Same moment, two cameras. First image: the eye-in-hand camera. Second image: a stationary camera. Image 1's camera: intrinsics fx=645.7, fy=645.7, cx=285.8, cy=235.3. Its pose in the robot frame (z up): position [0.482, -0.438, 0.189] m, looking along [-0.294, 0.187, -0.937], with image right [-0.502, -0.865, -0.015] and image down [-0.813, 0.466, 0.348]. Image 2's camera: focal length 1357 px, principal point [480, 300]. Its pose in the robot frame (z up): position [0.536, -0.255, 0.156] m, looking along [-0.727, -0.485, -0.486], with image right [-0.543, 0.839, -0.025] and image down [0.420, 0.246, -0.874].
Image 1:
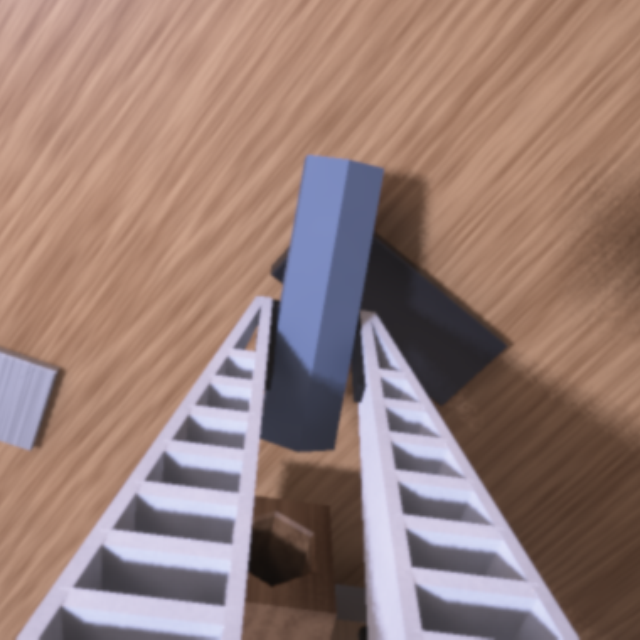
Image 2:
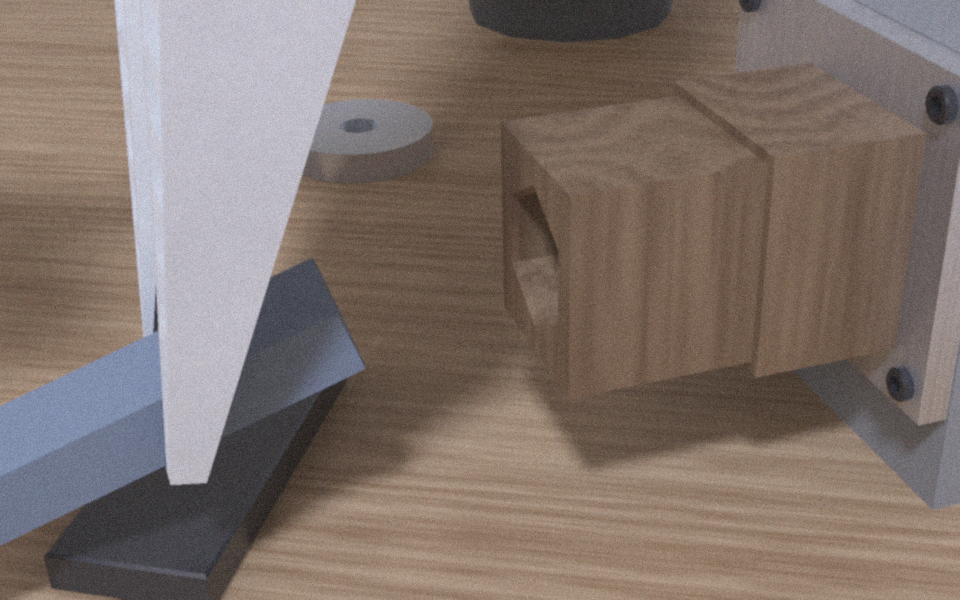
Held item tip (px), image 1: [295, 436]
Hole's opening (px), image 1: [273, 546]
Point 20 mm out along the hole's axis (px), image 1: [285, 489]
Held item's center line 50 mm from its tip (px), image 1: [327, 251]
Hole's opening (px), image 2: [533, 257]
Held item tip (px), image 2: [339, 312]
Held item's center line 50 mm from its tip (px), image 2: [60, 446]
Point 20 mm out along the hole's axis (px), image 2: [420, 276]
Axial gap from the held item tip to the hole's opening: 34.0 mm
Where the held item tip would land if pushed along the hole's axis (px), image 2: [533, 278]
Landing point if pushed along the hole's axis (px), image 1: [276, 534]
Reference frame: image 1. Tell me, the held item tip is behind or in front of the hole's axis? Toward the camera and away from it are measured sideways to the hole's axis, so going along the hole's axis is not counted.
Behind
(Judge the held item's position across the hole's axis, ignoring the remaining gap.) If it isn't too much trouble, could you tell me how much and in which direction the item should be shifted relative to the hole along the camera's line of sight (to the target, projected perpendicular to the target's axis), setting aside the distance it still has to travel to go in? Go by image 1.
4.4 mm toward the camera
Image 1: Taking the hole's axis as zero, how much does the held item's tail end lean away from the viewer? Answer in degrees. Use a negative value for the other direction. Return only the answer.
+19
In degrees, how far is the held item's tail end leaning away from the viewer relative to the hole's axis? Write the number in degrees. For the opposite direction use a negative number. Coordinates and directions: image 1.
+19
